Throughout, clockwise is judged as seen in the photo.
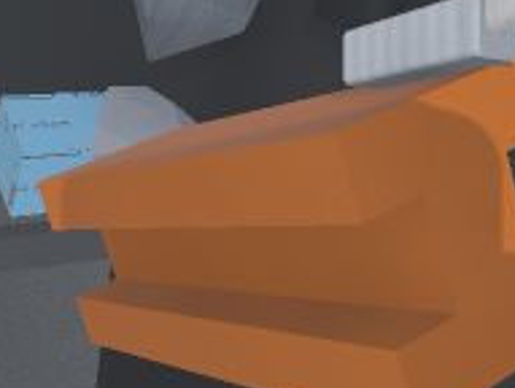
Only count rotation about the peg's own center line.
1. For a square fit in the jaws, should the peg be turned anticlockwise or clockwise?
Clockwise

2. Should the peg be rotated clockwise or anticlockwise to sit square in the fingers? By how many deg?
Clockwise, 20.5°
